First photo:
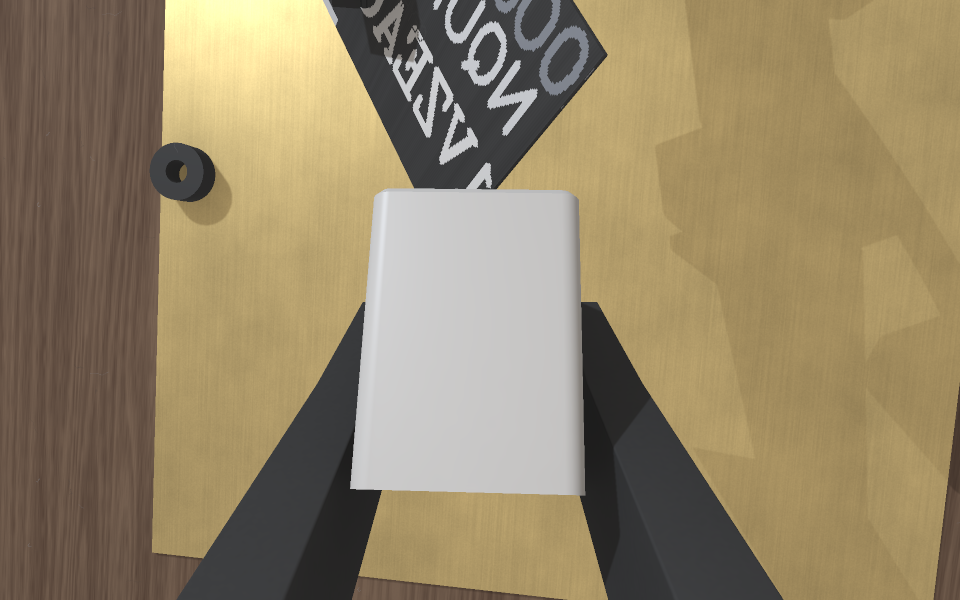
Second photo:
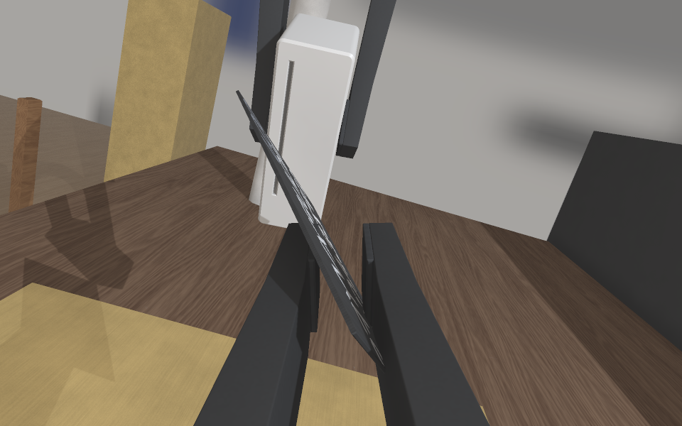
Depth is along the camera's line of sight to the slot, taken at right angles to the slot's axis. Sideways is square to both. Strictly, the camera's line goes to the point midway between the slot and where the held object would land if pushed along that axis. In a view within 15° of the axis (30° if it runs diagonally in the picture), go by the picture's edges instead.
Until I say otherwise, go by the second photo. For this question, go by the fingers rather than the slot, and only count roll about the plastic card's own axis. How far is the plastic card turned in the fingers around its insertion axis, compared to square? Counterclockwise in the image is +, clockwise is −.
22°

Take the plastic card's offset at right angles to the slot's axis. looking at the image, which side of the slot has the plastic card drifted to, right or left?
right

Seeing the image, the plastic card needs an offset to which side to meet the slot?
The left

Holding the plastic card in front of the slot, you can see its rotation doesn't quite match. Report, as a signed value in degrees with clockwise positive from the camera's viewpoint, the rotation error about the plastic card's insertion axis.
-34 degrees

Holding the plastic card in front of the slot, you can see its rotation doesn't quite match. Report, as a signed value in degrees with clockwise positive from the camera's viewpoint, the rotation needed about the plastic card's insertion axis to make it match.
+34 degrees

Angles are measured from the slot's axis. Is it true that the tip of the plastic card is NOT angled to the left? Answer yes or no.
no

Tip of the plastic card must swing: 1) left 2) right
2

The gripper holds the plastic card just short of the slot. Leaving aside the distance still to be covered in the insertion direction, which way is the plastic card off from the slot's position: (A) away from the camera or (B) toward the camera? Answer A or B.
B
